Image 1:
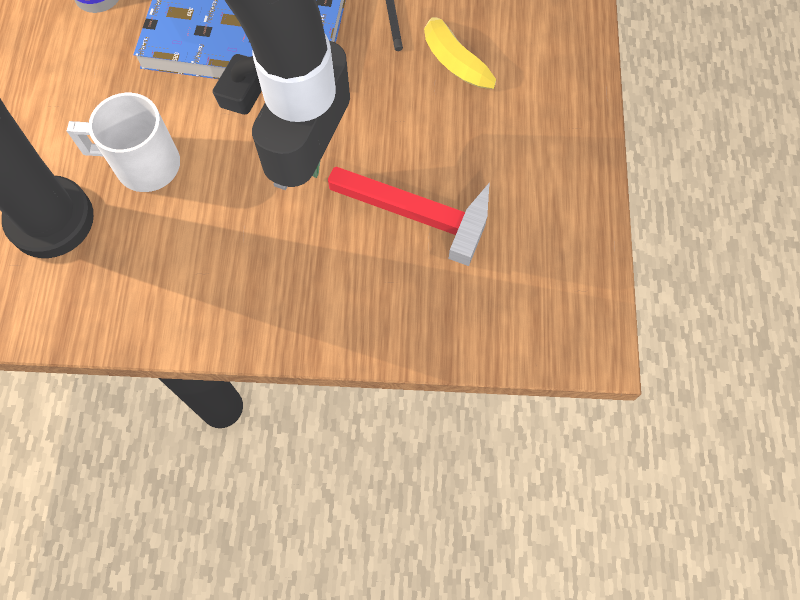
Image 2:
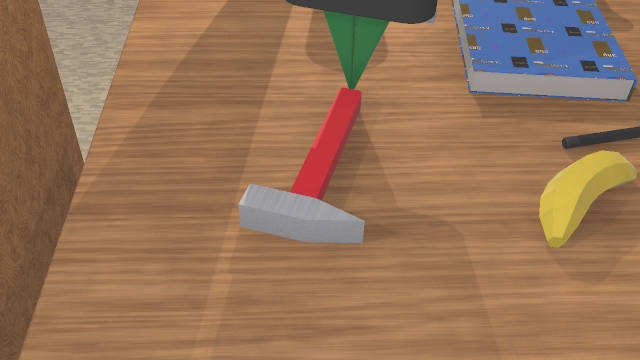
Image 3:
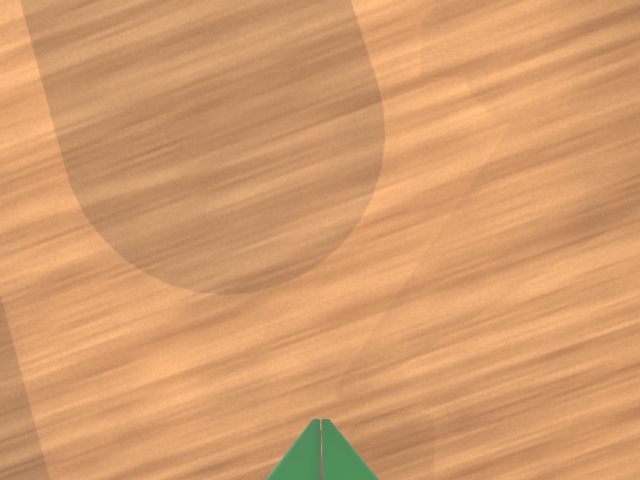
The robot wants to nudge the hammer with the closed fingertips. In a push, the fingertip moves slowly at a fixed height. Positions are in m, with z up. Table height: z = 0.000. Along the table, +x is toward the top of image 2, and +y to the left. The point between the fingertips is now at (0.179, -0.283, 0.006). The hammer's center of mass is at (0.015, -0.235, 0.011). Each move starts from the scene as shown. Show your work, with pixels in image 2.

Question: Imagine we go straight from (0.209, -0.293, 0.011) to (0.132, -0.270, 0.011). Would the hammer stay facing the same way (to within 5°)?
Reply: Center of mass: (295, 208)
Path: (361, 67) to (339, 114)
Looking along the push, its line passes 0.001 m left of the center of mass.
That leaves almost no lever to turn it.
Answer: Yes.

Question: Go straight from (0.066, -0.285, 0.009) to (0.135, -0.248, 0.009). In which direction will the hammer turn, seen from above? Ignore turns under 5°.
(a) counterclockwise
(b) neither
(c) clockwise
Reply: Center of mass: (295, 208)
Path: (360, 166) to (314, 113)
Looking along the push, its line passes 0.068 m right of the center of mass.
Pushing on the right turns it counterclockwise.
Answer: a

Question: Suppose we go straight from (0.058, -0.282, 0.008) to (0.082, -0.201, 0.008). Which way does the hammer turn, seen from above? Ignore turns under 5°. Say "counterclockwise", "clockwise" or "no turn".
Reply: Center of mass: (295, 208)
Path: (357, 173) to (255, 152)
Looking along the push, its line passes 0.055 m right of the center of mass.
Pushing on the right turns it counterclockwise.
Answer: counterclockwise
